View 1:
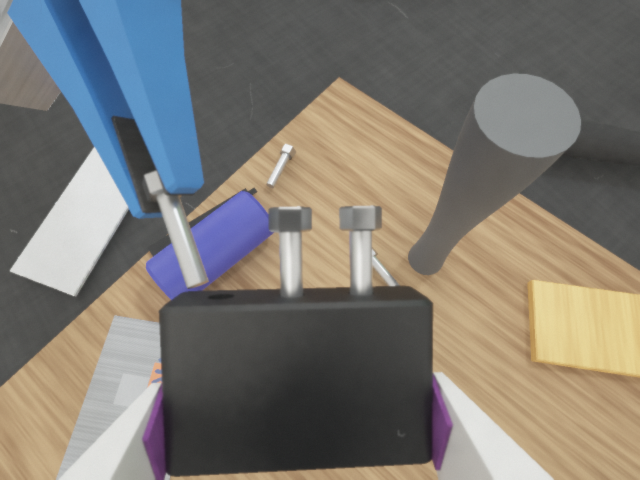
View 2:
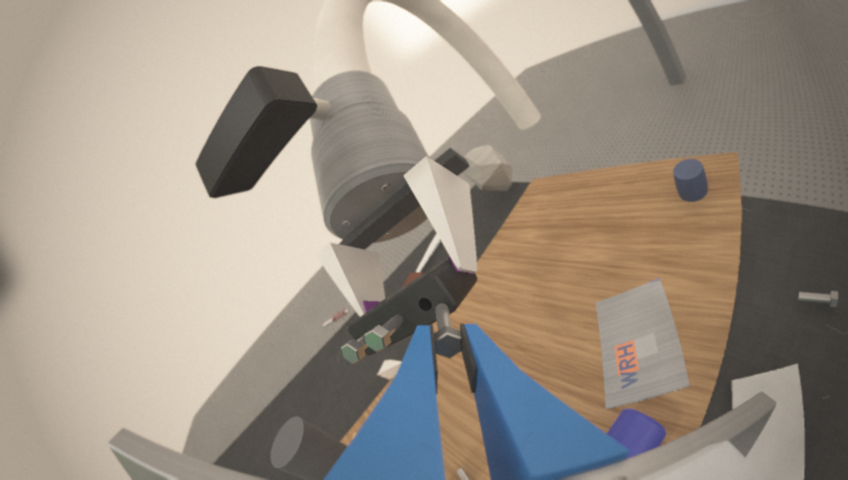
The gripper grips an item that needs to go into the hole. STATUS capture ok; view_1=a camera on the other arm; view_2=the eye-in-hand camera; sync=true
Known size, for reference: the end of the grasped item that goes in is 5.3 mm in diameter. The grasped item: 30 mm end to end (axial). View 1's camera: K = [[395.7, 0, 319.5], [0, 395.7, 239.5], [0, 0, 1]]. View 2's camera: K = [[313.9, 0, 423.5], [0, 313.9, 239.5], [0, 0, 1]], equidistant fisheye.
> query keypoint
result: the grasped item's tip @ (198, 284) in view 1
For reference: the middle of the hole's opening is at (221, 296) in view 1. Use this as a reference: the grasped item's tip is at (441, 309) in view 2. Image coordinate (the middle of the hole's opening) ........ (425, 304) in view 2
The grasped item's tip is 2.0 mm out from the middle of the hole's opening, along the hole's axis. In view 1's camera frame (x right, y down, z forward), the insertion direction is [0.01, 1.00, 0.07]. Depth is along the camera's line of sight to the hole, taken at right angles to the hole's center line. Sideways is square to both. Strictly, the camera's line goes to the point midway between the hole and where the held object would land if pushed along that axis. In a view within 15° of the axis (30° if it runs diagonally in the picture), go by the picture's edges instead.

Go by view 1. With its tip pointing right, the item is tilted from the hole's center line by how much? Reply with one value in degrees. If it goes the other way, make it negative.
16

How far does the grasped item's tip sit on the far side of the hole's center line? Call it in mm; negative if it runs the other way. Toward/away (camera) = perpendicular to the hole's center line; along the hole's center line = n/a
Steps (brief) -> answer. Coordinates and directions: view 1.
View 1: tip at (198, 284), hole at (221, 296)
View 2: tip at (441, 309), hole at (425, 304)
Let g be the gap along the axis, d the offset away from view 1's camera, and s the offset to the right in view 1
s ≈ -5.2 mm
In view 1 it looks 3.2 mm out along the axis: 0.98 g + 0.2 d + 0.01 s = 3.2
In view 2 it looks 6.2 mm across the axis (right is positive): 1.0 d + 0.01 s = 6.2
Solving: g = 2.0 mm, d = 6.3 mm
Final answer: 6.3

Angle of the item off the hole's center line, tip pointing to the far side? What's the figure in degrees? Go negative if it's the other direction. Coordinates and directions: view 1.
-18

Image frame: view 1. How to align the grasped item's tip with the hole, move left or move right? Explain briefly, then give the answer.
Tip at (198, 284), hole at (221, 296)
Gap along the axis ≈ 2.0 mm
Pushed straight in, it lands at (198, 293)
Its miss has a component of 22.6 px left
Scale that way ≈ 4.33 px/mm
Offset = 22.6 / 4.33 = 5.2 mm
Final answer: Right
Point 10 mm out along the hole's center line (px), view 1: (219, 254)
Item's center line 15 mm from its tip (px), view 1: (178, 228)
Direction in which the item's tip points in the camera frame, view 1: [0.36, 0.92, -0.14]
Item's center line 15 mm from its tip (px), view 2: (444, 326)
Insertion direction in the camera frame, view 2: [0.39, -0.20, 0.90]
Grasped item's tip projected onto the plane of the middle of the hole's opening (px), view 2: (443, 307)

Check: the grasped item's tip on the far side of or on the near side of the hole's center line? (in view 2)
Near side

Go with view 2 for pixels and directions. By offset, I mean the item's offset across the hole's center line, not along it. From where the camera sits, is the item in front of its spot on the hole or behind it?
in front
